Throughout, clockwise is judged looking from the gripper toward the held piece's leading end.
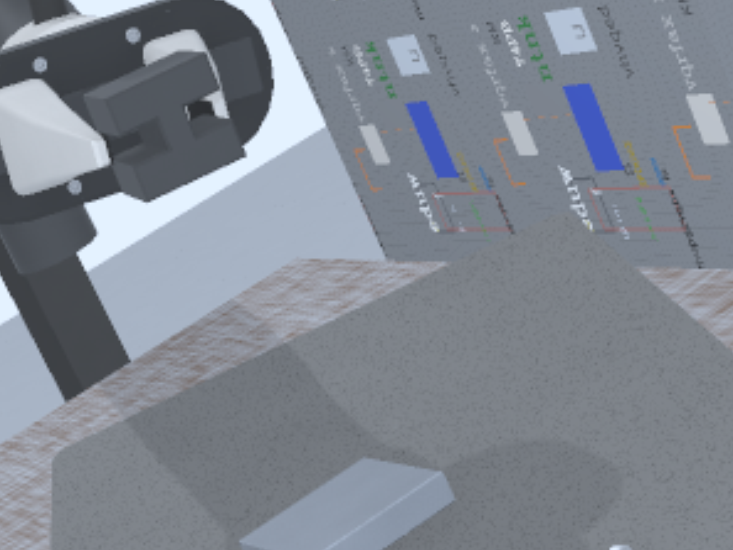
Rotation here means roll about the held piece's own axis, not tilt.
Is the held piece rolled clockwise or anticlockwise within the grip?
clockwise
